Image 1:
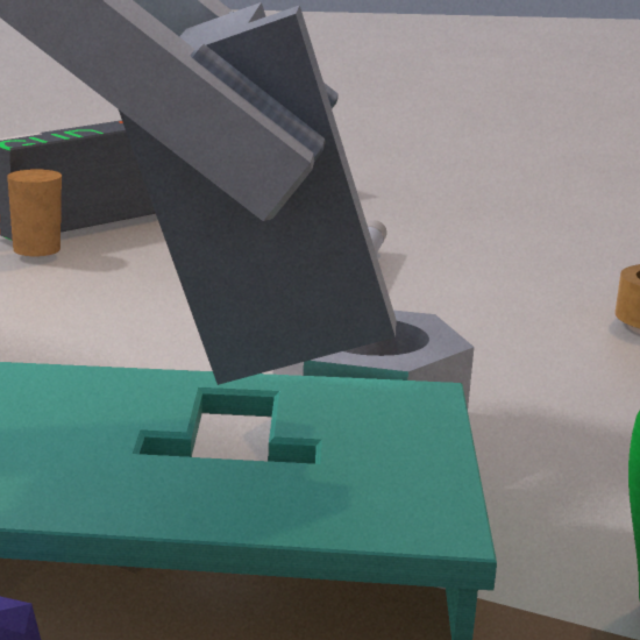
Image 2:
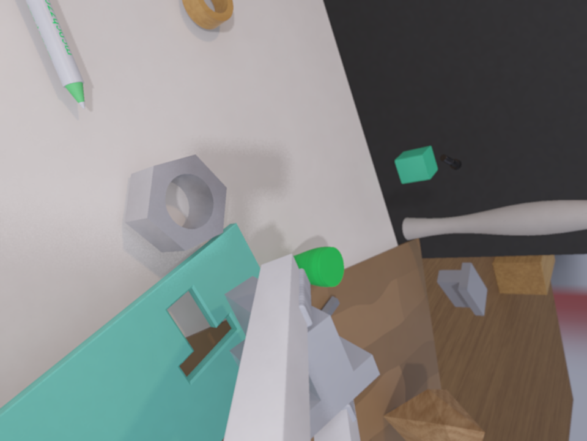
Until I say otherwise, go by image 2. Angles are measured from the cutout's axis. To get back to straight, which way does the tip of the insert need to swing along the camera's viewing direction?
Toward the camera

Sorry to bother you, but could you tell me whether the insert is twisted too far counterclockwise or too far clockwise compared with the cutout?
Clockwise

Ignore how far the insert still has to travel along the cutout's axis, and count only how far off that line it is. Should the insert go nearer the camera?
Yes

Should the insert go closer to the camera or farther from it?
Closer

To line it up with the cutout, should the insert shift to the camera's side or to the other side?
the camera's side

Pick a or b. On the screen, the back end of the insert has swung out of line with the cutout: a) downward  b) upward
a

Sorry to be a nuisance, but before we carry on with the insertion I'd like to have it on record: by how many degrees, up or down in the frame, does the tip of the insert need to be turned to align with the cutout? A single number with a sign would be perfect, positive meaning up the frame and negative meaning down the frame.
-15°

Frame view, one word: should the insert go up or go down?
down

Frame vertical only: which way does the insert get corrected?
Toward the bottom

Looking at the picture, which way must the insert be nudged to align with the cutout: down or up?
Down
